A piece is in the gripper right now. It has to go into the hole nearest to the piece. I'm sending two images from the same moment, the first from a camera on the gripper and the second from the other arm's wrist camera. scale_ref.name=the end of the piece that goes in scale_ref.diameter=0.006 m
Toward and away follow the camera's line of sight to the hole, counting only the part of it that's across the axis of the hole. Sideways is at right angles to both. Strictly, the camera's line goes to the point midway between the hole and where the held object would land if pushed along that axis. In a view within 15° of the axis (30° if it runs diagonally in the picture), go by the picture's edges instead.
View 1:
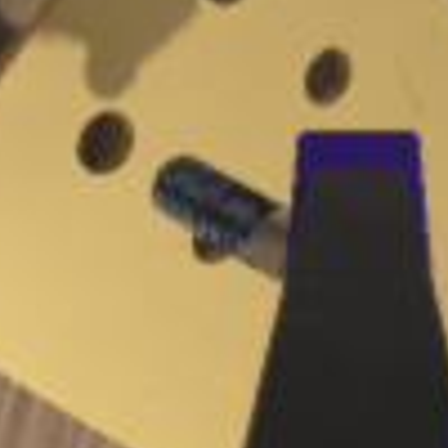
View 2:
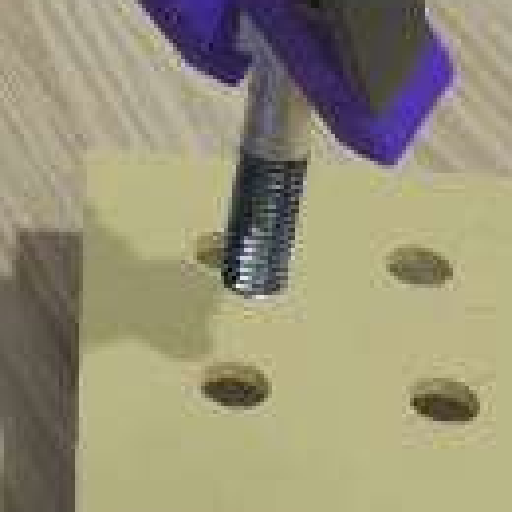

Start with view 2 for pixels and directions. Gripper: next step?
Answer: It's lined up and straight, so guide it straight in.
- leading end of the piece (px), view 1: (176, 184)
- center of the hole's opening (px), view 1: (106, 143)
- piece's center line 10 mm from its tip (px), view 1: (245, 223)
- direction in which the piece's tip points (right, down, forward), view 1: [-0.66, -0.32, 0.68]
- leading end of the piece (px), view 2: (252, 280)
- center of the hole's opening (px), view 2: (234, 384)
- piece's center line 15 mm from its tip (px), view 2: (277, 134)
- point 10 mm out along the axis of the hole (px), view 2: (249, 295)
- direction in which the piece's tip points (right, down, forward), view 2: [-0.05, 0.78, 0.63]
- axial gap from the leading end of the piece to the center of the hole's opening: 1.18 cm
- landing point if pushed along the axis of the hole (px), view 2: (234, 385)
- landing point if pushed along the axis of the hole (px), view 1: (105, 144)
